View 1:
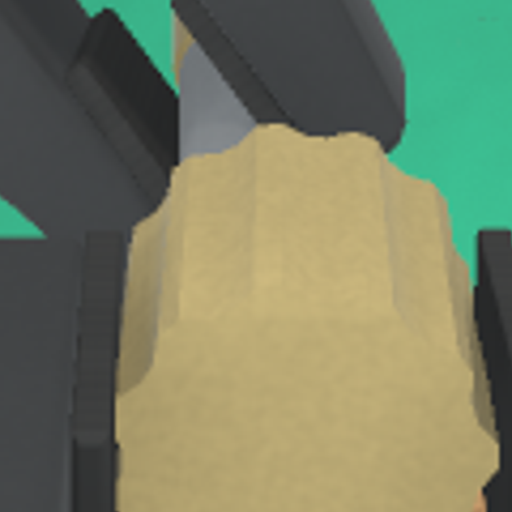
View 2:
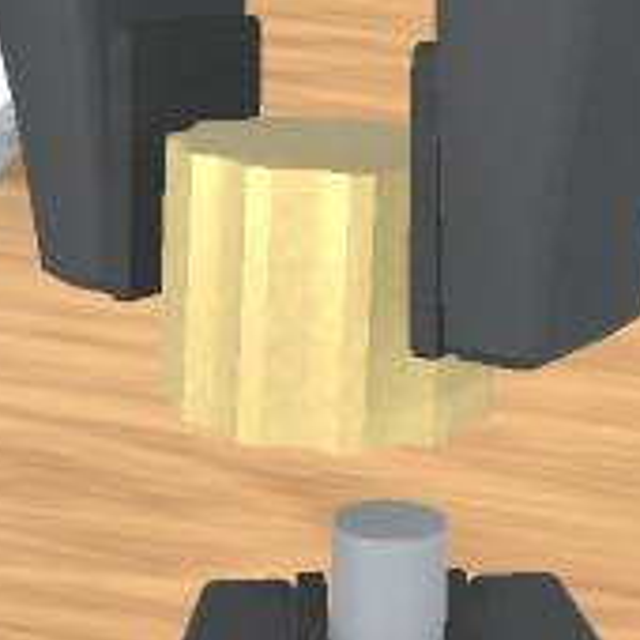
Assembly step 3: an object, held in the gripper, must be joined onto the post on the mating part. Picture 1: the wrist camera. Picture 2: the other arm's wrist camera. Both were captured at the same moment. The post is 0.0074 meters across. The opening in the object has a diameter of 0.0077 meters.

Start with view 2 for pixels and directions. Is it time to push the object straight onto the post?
No. Tilt the object's tail end 2 deg left, pivoting on its leading end. Shift the object 4.3 mm right. Then push it straight on.
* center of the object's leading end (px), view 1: (297, 276)
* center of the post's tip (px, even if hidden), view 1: (235, 233)
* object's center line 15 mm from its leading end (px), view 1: (301, 439)
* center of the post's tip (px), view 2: (389, 519)
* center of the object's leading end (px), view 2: (324, 394)
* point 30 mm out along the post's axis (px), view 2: (394, 57)
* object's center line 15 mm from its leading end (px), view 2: (334, 165)
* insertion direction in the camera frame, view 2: [-0.01, 1.00, 0.05]
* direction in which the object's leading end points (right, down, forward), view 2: [-0.04, 1.00, 0.09]
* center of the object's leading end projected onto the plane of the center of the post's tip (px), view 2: (323, 516)
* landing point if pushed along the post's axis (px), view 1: (290, 204)

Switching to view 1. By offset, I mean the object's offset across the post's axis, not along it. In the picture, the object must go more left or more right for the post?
More left

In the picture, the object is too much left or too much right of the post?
Too much right

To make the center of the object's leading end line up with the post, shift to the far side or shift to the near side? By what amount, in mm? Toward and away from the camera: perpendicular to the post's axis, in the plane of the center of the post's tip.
far side, 1.9 mm

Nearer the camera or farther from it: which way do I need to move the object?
Farther from it.

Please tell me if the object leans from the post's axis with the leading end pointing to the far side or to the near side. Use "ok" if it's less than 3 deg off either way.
ok
